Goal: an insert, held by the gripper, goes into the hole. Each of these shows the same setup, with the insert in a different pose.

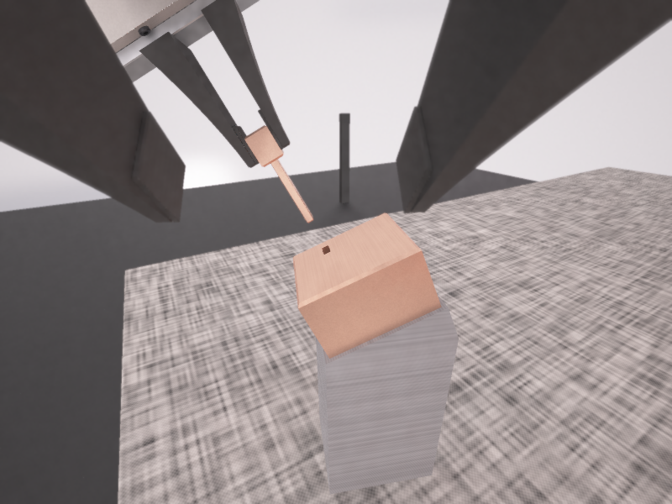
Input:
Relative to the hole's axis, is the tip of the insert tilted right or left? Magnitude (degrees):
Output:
right, 4°
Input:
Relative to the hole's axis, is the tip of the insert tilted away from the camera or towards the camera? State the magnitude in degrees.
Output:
towards, 7°
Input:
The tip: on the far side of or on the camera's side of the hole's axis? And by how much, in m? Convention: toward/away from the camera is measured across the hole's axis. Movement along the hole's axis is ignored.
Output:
camera's side, 0.006 m

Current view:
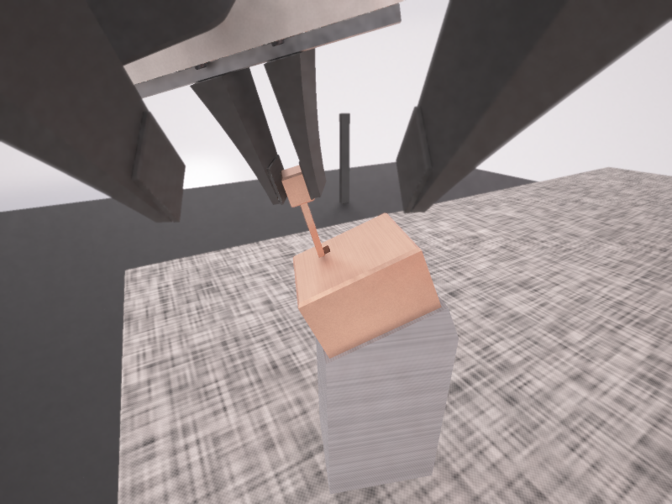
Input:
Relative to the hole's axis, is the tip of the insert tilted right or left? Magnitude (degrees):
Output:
left, 7°
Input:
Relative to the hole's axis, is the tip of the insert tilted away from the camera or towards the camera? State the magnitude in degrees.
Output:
away, 9°
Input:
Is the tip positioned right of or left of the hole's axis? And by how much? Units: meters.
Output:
left, 0.004 m
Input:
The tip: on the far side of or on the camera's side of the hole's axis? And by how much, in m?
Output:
camera's side, 0.004 m

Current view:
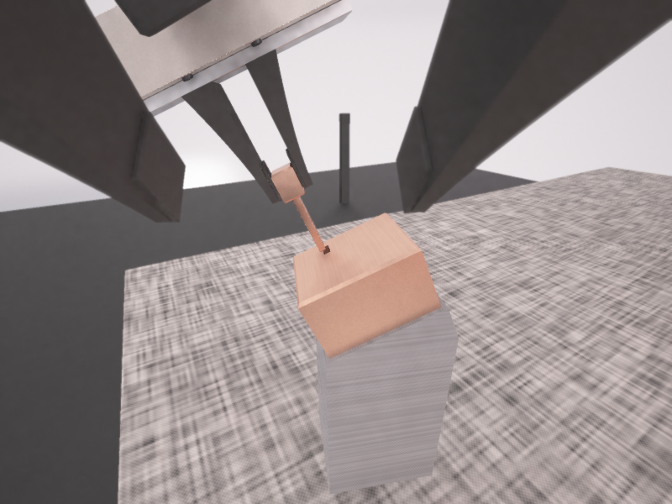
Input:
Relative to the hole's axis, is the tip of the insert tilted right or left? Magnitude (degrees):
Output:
0°
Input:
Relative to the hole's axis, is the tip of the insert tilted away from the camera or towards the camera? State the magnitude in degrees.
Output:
0°
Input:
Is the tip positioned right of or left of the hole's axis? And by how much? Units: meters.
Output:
left, 0.002 m
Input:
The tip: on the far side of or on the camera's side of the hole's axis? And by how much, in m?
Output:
far side, 0.002 m

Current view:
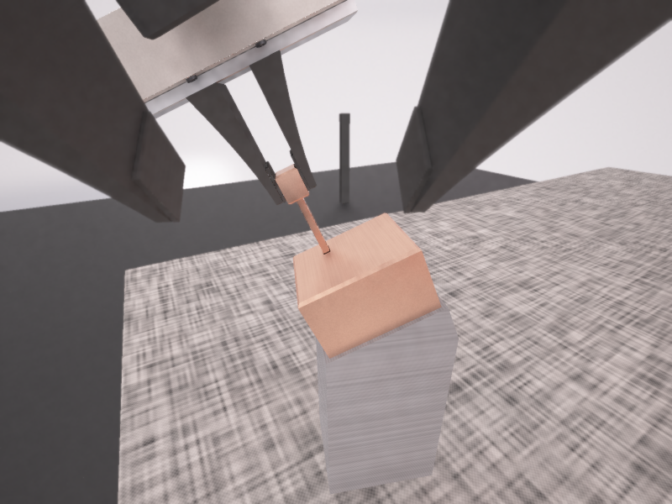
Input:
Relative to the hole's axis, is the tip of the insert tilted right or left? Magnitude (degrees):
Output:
0°
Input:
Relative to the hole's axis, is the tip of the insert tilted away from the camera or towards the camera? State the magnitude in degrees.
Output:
0°
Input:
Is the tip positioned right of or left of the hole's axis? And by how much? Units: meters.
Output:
0.000 m
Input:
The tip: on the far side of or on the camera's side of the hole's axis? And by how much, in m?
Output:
0.000 m

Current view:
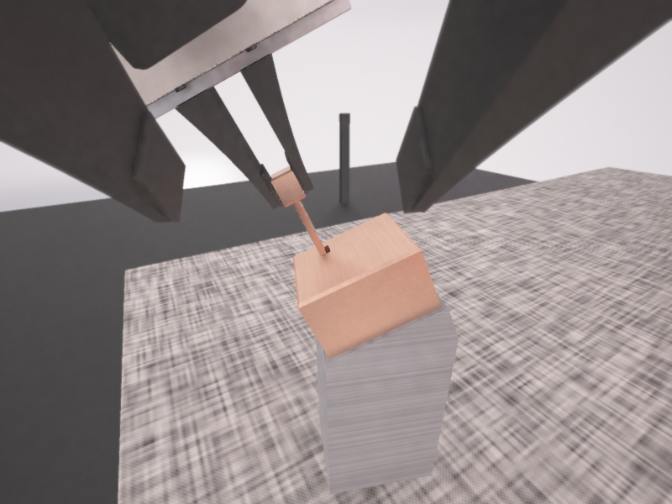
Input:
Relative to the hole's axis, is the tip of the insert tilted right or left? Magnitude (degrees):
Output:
0°
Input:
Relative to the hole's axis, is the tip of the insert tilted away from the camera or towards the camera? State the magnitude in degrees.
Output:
0°
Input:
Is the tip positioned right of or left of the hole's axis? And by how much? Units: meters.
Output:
left, 0.002 m
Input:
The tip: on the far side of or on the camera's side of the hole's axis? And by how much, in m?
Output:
camera's side, 0.002 m

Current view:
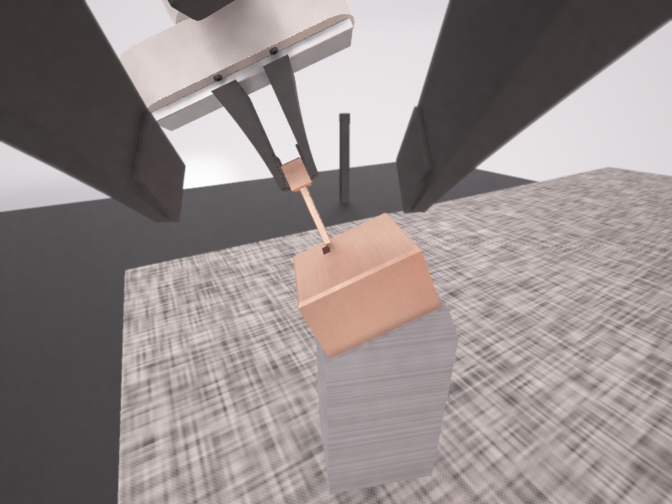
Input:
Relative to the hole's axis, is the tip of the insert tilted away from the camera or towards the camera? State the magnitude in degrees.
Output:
towards, 19°
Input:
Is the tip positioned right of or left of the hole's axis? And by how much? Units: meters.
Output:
right, 0.003 m
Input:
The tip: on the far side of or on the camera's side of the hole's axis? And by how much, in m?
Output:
far side, 0.004 m

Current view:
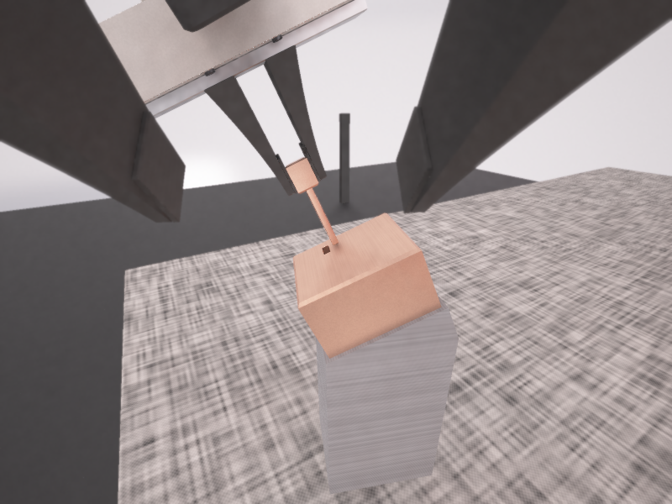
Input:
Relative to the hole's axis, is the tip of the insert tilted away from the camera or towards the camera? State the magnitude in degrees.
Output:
towards, 7°
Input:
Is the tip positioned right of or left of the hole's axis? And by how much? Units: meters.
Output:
right, 0.007 m
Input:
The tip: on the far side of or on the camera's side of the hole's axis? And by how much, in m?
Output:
far side, 0.002 m

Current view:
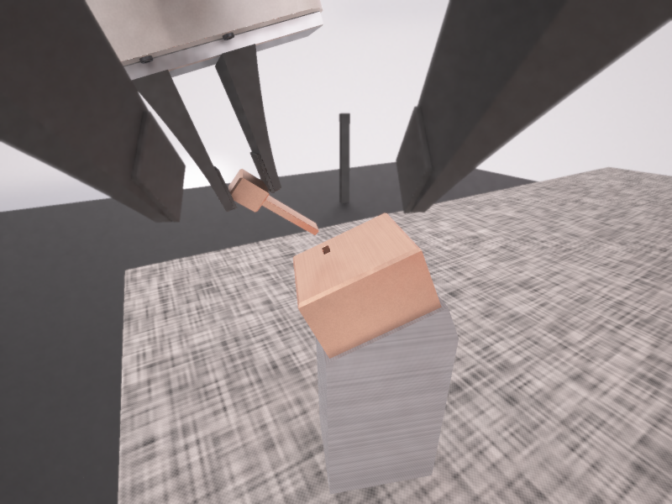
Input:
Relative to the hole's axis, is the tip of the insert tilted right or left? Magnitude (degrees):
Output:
right, 29°
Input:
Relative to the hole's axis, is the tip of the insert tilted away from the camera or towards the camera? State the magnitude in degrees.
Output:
away, 9°
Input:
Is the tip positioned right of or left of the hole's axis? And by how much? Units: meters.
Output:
0.000 m
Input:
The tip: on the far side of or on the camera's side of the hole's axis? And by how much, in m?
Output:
0.000 m
